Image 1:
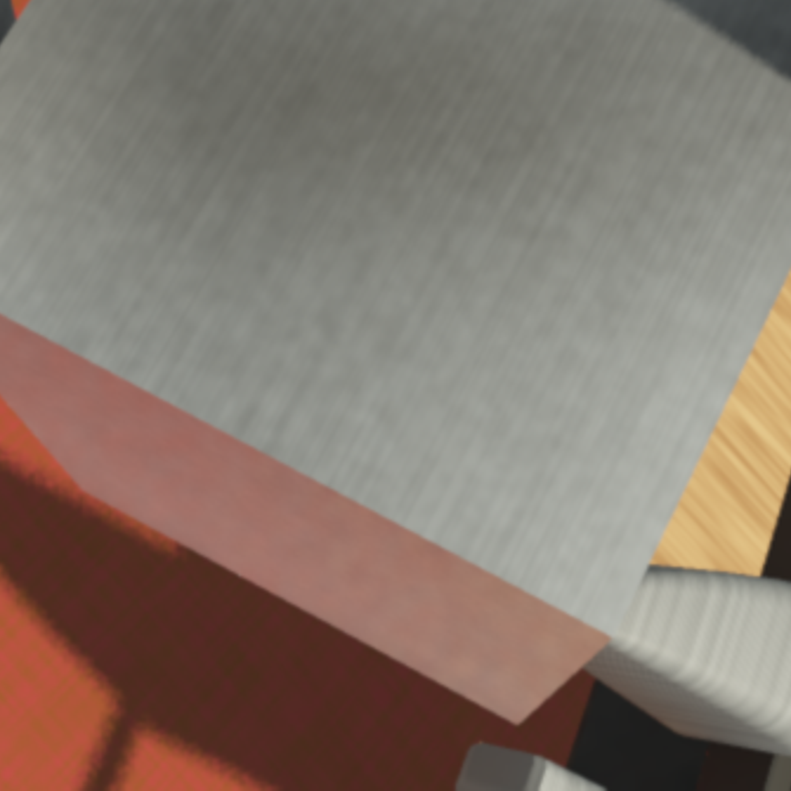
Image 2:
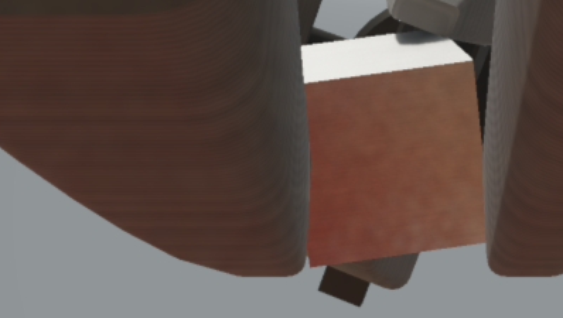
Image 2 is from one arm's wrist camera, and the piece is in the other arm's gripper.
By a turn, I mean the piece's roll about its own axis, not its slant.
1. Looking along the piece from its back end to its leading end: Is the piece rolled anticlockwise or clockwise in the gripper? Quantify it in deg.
27.6° clockwise
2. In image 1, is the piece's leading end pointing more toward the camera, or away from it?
away
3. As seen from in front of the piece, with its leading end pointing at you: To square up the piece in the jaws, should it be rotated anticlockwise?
no
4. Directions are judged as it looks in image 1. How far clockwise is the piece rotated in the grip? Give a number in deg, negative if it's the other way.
27.6
